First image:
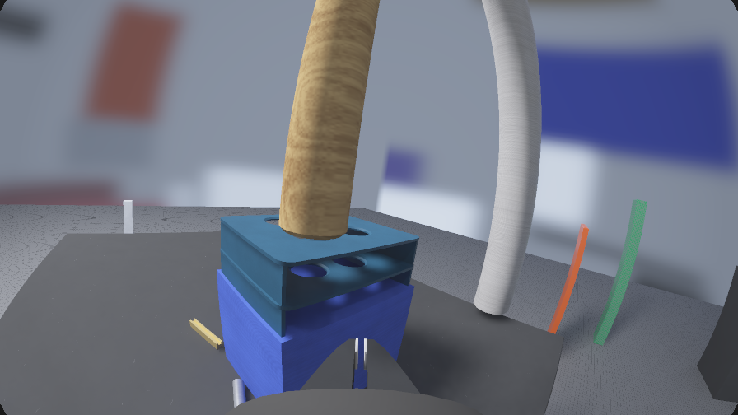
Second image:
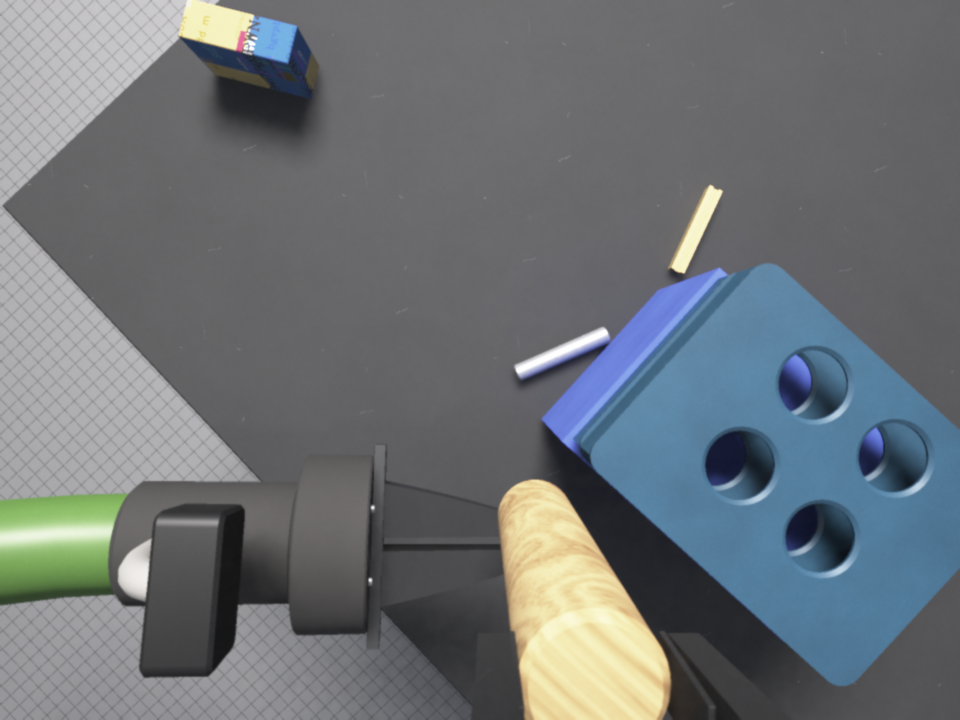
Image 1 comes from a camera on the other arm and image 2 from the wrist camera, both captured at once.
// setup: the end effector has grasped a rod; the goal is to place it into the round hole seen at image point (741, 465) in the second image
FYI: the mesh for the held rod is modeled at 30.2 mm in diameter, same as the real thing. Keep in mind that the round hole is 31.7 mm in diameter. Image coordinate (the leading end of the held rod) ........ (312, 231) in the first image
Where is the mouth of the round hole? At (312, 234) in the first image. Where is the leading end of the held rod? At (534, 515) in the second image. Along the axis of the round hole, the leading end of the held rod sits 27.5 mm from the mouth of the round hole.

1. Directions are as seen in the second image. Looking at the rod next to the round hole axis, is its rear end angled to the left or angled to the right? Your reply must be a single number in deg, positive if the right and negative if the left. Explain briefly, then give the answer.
Leading end at (534, 515)
50 mm back along its center line: (548, 554)
If it were straight, that would be at (547, 555)
The difference has a component of 0.4 px to the right
At about 3.06 px/mm, that's 0.4 / 3.06 = 0.1 mm
Its rear end leans asin(0.1 / 50) = 0° that way
=> 0
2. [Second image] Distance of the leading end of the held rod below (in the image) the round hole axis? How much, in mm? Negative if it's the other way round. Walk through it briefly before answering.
Leading end at (534, 515), round hole at (741, 465)
Gap along the axis ≈ 27.5 mm
Pushed straight in, it lands at (529, 500)
Its miss has a component of 34.2 px toward the bottom of the picture
Scale that way ≈ 2.21 px/mm
Offset = 34.2 / 2.21 = 15.5 mm
=> 15.5
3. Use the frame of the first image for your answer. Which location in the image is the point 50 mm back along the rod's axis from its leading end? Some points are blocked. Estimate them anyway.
(326, 116)
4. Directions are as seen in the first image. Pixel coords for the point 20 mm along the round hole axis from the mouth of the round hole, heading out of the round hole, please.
(314, 211)
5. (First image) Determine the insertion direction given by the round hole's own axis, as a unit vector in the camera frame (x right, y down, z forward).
[-0.14, 0.98, 0.13]
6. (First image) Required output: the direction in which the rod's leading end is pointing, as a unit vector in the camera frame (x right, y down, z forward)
[-0.13, 0.98, 0.13]
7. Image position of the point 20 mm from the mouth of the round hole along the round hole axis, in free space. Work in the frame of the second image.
(761, 474)
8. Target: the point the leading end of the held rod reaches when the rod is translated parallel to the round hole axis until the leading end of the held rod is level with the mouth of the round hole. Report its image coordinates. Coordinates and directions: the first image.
(307, 287)
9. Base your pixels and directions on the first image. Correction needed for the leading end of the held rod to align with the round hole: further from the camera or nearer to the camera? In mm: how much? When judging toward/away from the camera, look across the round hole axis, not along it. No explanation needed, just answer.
further, 97.0 mm
